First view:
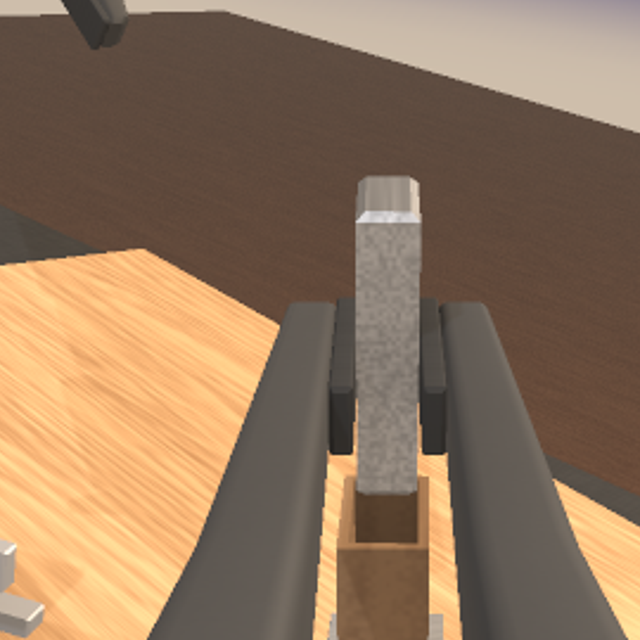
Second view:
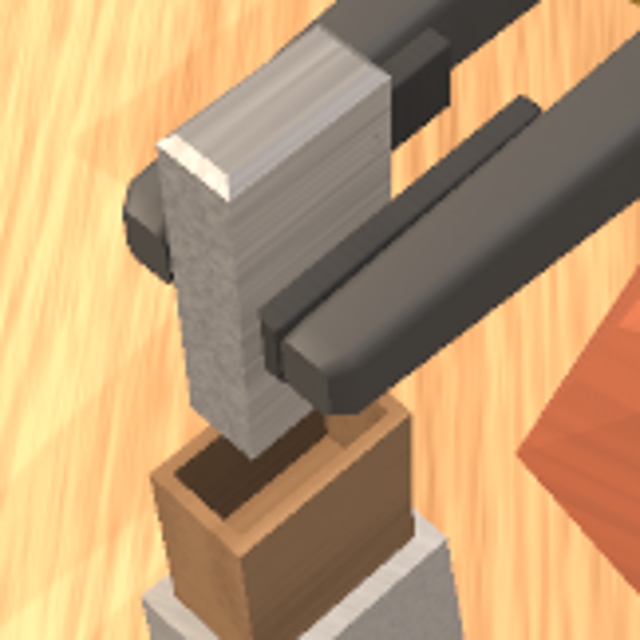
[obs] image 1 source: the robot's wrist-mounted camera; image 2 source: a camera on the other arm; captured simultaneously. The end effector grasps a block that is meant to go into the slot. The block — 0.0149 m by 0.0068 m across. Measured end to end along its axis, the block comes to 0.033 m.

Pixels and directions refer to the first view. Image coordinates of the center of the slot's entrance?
(384, 510)
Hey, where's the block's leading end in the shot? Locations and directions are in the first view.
(386, 467)
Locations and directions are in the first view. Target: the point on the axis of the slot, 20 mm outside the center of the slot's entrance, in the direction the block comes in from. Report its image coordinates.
(384, 353)
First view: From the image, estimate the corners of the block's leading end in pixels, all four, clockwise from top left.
(366, 442), (407, 442), (408, 494), (365, 493)
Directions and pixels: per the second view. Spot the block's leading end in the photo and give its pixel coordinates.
(292, 382)
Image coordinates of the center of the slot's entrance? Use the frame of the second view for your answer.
(282, 442)
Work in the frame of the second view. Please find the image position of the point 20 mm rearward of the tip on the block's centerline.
(282, 223)
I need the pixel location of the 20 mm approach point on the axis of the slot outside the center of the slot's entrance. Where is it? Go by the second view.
(266, 300)
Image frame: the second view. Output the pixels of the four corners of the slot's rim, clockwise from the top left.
(172, 473), (321, 353), (389, 412), (240, 536)
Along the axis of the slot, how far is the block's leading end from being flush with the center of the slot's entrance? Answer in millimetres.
6.6 mm
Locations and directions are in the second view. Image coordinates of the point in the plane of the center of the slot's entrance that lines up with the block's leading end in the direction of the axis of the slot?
(296, 426)
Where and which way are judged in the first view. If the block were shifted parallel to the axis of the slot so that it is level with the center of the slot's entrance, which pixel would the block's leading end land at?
(386, 517)
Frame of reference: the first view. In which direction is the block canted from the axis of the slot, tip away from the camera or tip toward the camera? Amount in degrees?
Away, 2 degrees
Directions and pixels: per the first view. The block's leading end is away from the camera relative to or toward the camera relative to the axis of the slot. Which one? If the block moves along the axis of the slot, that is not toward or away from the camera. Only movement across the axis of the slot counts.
Toward
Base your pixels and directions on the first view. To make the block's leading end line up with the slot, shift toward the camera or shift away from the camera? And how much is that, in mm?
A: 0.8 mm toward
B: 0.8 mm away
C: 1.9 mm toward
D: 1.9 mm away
D
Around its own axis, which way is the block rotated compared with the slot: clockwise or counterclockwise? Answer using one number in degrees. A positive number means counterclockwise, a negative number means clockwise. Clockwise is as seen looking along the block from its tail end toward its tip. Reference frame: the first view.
1
